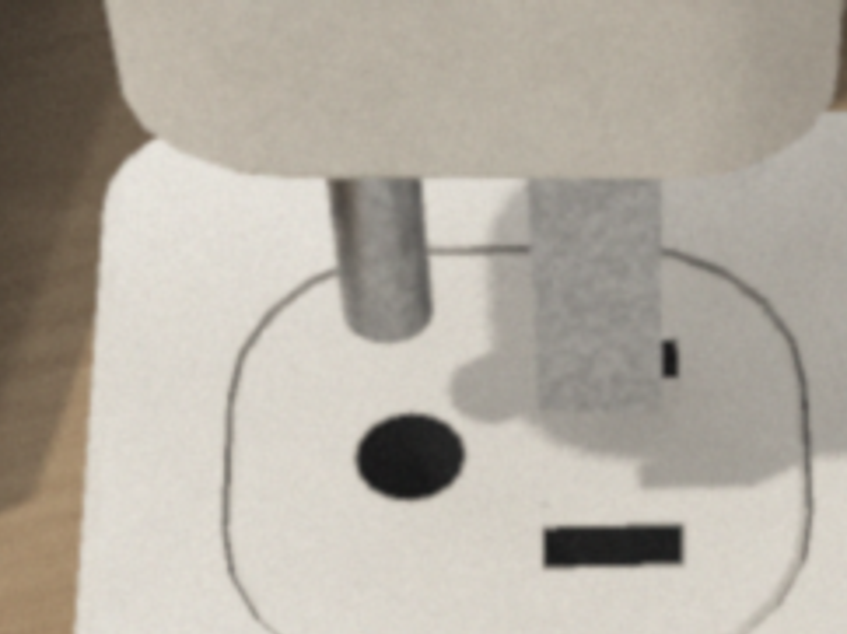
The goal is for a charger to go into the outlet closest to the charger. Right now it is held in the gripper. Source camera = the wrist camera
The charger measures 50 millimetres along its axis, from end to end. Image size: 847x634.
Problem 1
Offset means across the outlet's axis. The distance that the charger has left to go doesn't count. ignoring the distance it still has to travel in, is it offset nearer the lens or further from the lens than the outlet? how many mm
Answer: further from the lens, 2.5 mm

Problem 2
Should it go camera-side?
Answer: Yes.

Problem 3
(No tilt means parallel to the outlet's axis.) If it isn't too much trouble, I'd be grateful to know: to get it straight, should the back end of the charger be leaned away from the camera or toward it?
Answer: Toward

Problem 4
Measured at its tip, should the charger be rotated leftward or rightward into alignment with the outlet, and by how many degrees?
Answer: Rightward, 2°
